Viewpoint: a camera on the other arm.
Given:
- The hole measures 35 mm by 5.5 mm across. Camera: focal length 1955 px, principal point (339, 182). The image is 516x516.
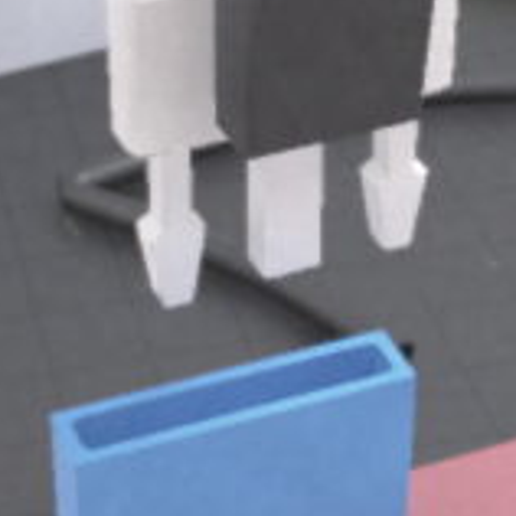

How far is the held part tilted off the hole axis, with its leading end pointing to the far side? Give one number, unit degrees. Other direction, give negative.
0

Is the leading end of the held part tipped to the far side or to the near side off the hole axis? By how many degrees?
0°

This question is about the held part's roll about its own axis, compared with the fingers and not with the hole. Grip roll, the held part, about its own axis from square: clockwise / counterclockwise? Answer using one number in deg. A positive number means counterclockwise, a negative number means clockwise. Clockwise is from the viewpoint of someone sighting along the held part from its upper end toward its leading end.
0

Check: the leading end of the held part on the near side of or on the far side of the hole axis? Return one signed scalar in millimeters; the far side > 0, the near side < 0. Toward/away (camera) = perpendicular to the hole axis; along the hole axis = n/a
21

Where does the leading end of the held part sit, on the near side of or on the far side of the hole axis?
far side

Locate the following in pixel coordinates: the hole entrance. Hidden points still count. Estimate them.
(236, 394)

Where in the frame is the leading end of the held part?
(283, 264)

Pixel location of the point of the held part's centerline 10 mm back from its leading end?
(284, 191)

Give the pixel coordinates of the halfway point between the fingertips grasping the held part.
(285, 83)

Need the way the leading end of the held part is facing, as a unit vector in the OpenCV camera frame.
[-0.03, 0.83, 0.55]

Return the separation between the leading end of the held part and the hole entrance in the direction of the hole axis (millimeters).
2

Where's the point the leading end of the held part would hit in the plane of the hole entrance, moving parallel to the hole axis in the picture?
(283, 278)

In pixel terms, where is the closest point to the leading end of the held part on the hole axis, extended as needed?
(236, 380)

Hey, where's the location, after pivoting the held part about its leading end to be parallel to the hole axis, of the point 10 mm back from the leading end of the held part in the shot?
(284, 191)

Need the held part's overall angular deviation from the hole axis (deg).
0
